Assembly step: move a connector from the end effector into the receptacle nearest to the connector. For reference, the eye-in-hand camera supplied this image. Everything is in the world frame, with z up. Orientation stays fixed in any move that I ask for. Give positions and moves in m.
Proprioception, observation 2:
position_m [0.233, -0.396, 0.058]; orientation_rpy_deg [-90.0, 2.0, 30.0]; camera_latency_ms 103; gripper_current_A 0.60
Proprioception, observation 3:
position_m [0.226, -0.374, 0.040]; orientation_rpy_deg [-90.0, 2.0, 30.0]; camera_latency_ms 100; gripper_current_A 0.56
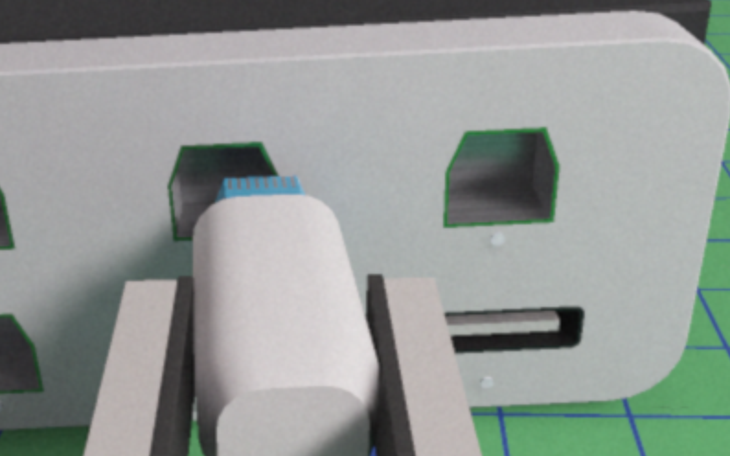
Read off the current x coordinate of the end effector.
0.226 m
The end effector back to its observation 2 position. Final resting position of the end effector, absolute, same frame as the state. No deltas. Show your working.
Now at [0.226, -0.374, 0.040]
Move by [0.007, -0.022, 0.018]
x: 0.226 + 0.007 = 0.233
y: -0.374 - 0.022 = -0.396
z: 0.040 + 0.018 = 0.058
=> [0.233, -0.396, 0.058]
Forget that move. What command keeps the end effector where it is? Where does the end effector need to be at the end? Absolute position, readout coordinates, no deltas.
[0.226, -0.374, 0.040]
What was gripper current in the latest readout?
0.56 A
